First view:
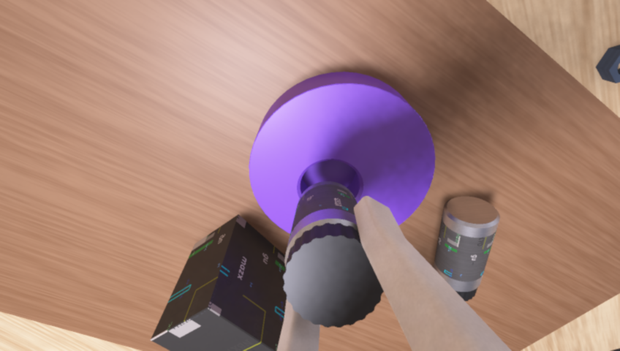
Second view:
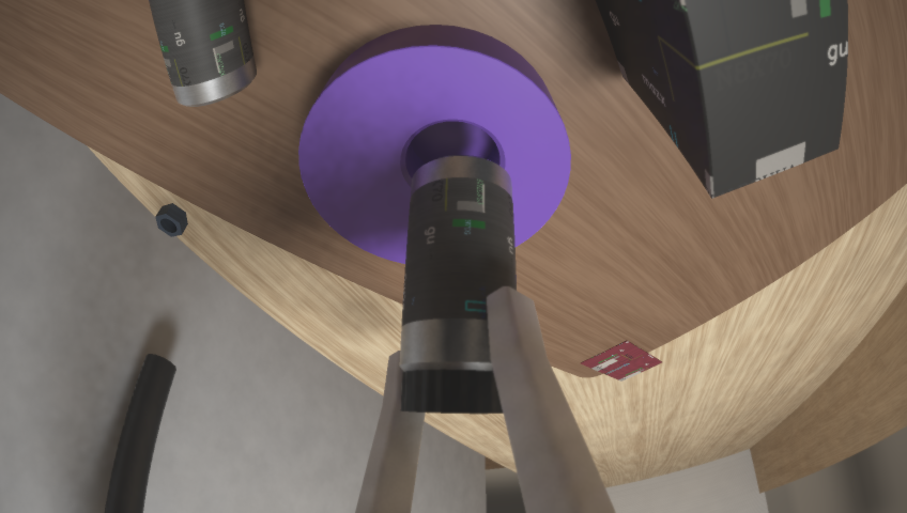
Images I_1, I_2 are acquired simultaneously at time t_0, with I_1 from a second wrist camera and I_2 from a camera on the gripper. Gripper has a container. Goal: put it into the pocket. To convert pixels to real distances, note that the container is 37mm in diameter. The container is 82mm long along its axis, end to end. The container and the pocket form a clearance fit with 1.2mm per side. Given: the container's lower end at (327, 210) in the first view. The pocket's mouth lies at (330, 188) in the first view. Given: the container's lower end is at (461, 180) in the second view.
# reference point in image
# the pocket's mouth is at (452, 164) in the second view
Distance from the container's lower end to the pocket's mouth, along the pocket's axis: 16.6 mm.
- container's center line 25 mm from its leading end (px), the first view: (328, 224)
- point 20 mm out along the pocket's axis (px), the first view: (332, 206)
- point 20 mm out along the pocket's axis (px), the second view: (452, 196)
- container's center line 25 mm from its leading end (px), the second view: (460, 242)
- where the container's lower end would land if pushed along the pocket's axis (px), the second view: (461, 155)
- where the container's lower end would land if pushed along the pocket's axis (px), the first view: (325, 194)
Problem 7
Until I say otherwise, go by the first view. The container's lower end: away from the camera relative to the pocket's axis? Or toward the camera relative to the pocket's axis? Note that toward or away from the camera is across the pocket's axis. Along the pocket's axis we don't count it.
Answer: away
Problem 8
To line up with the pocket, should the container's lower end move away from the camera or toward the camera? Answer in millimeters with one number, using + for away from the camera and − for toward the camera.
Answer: -4.6
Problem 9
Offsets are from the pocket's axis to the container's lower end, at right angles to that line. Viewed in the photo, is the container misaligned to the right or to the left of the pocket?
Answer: Left
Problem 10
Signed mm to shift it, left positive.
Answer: -3.2 mm
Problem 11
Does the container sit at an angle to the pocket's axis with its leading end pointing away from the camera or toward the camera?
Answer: away
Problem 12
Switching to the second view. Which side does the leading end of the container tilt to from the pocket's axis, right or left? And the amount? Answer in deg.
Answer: 1 deg right
